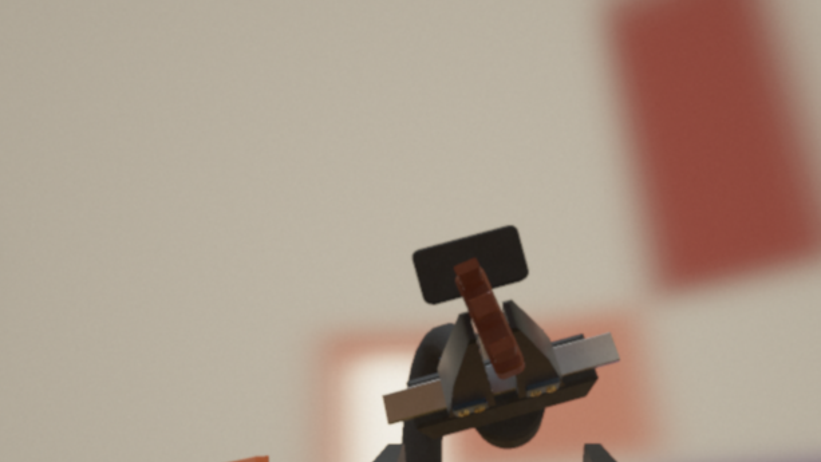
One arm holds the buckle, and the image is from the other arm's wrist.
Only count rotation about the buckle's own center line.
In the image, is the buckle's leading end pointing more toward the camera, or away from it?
toward
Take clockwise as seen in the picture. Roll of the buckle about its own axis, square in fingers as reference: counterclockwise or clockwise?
counterclockwise
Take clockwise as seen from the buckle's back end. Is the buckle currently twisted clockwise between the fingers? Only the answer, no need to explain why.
yes
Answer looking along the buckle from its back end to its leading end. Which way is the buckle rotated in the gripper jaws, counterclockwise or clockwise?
clockwise
